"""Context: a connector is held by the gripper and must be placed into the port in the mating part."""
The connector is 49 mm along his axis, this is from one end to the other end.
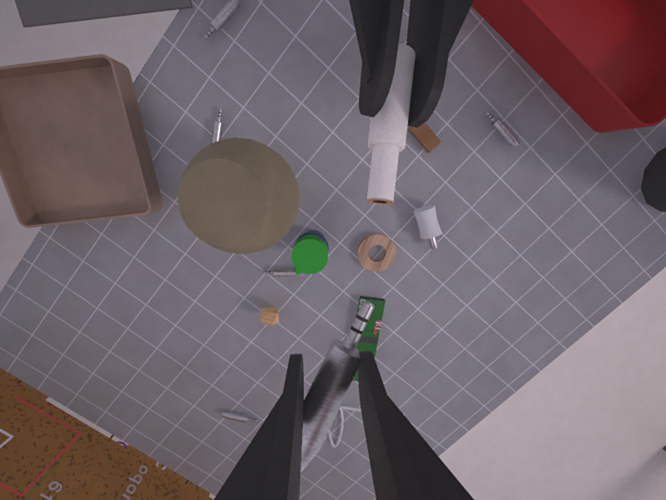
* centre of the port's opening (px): (379, 201)
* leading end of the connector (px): (369, 302)
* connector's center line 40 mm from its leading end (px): (307, 433)
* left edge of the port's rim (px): (372, 201)
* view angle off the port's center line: 80°
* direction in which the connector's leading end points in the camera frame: [0.43, -0.90, 0.00]
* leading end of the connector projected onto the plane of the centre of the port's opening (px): (380, 201)
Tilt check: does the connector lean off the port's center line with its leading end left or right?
right
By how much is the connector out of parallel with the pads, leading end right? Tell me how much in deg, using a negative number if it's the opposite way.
27
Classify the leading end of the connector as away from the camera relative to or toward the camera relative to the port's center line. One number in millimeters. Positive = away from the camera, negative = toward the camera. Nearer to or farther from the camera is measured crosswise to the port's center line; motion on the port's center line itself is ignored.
-1
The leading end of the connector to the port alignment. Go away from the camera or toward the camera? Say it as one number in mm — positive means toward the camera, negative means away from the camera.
-1
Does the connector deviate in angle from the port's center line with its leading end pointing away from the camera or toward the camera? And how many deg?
away, 3°
